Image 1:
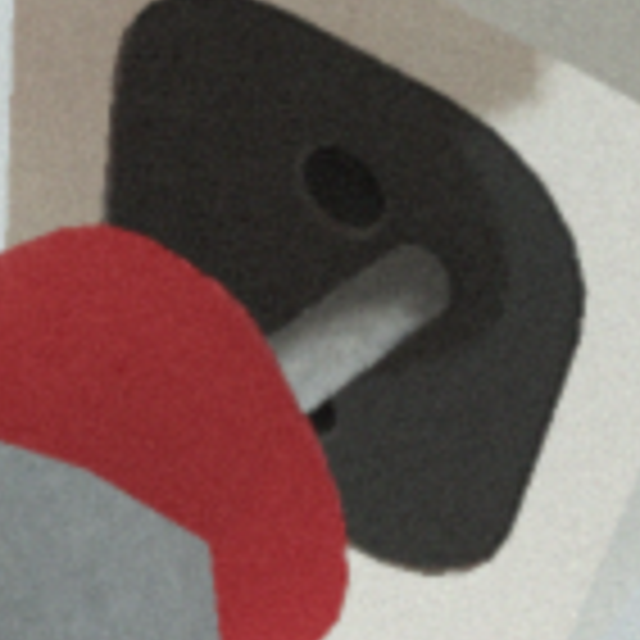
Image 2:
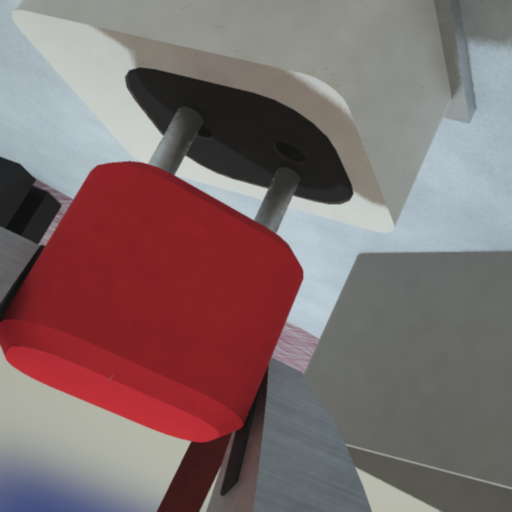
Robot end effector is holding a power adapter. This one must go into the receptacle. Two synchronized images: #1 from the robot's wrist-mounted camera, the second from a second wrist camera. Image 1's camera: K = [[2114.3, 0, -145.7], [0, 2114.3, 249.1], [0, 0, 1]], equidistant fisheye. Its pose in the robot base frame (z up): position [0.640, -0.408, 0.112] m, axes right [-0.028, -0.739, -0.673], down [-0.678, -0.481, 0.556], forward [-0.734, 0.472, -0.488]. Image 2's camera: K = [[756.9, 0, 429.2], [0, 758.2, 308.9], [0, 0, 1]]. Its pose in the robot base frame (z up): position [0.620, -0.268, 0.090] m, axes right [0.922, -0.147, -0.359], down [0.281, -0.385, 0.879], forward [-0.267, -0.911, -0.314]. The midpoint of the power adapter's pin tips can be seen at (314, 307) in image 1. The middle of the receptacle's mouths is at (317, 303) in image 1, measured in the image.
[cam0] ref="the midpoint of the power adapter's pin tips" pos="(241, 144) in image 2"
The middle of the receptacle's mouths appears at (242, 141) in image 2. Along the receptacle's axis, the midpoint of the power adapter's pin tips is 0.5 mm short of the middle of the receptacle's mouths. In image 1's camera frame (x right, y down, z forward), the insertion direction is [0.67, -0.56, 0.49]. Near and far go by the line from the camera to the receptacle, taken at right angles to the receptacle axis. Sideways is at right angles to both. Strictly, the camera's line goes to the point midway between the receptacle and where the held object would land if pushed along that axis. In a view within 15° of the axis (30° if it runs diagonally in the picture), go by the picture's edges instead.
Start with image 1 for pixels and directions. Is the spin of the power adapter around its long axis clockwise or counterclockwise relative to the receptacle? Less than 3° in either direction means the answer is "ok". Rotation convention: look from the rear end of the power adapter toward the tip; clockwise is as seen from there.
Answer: Clockwise
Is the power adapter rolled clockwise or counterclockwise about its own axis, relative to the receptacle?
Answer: Clockwise
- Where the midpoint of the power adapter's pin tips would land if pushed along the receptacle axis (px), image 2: (243, 142)
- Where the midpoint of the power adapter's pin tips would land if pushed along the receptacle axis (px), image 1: (319, 302)
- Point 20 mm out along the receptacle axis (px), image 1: (111, 513)
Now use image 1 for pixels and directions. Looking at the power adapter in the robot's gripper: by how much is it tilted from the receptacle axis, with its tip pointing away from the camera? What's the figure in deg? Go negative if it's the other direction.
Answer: +4
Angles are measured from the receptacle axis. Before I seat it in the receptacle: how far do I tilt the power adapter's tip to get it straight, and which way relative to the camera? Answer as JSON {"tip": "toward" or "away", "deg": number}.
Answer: {"tip": "toward", "deg": 4}
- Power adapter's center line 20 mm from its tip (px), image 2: (195, 237)
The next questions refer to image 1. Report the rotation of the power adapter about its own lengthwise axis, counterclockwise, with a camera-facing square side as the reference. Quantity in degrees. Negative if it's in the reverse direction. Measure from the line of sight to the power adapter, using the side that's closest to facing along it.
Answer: -13
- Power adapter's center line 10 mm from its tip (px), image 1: (203, 385)
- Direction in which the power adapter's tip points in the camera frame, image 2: [0.27, -0.86, 0.44]
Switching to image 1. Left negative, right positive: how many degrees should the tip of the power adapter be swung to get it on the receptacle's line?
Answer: -8°
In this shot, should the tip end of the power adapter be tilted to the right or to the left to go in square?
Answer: It should be tilted to the left.
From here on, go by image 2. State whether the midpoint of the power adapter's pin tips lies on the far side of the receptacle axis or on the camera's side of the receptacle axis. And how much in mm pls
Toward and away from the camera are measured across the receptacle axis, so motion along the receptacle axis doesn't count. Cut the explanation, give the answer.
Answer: 0.0 mm
